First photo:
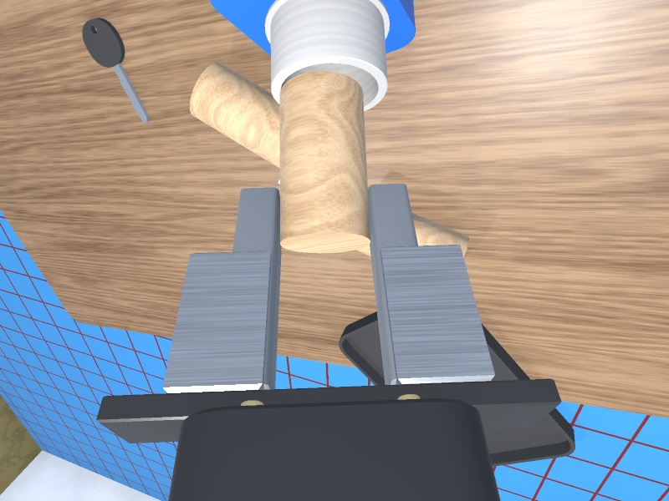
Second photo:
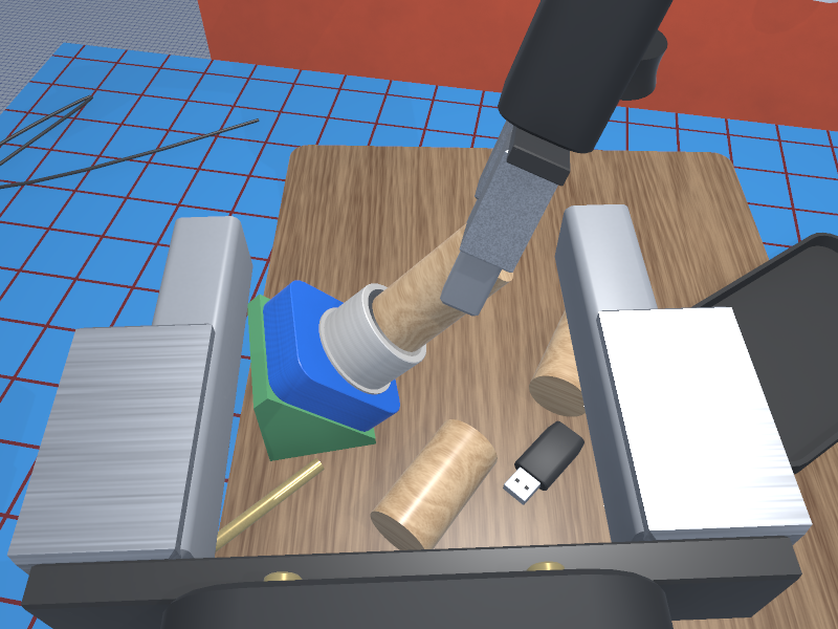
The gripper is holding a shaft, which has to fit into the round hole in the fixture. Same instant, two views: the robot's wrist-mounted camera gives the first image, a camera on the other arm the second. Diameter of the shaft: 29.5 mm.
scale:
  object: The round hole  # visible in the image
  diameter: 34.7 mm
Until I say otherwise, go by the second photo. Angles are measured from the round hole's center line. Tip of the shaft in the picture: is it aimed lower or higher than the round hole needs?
lower

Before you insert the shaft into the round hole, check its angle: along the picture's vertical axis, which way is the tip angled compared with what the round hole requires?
Down

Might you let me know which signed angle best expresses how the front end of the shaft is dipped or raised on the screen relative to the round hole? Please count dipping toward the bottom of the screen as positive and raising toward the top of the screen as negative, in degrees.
+2°

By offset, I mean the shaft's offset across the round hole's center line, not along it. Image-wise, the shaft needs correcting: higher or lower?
Higher

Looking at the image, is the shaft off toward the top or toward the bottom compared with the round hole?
It's off toward the bottom of the image.

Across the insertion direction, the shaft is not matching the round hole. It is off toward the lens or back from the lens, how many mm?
Toward the lens, 2.8 mm.

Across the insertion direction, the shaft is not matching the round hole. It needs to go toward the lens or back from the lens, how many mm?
Back from the lens, 2.8 mm.
